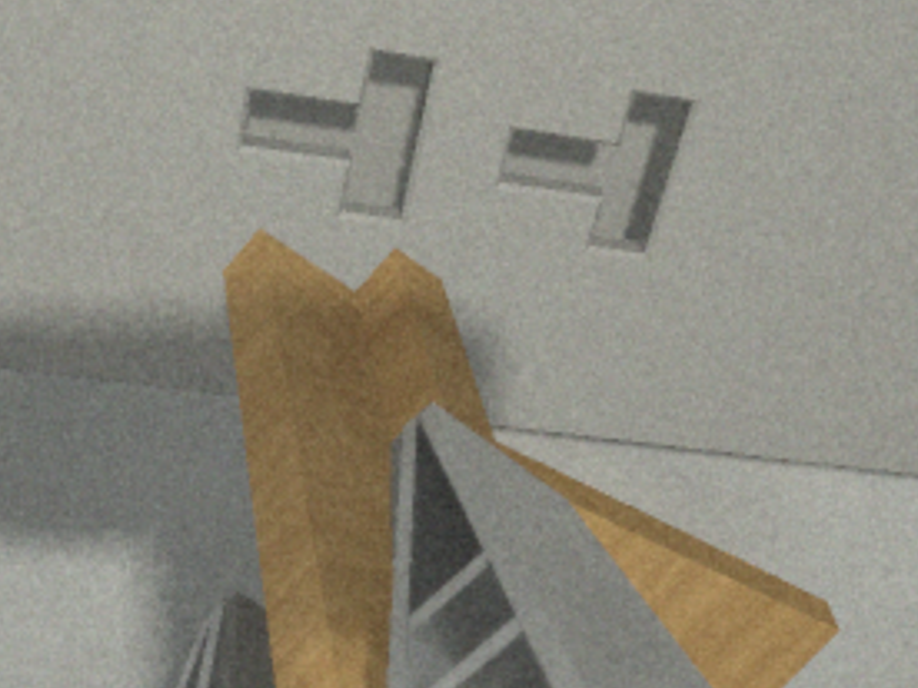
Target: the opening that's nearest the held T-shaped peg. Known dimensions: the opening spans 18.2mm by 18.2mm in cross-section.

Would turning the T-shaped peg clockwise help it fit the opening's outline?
No.
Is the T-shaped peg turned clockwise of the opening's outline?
Yes.
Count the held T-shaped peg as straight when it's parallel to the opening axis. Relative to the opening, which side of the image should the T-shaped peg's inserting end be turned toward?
Right
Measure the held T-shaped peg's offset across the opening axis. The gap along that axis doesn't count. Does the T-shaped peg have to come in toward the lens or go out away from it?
in
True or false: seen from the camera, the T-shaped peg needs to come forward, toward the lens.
True
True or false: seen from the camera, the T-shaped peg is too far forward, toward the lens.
False
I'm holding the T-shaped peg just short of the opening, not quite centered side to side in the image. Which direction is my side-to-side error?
Leftward.
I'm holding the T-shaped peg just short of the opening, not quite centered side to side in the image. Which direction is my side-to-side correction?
Rightward.
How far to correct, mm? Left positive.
-3.4 mm
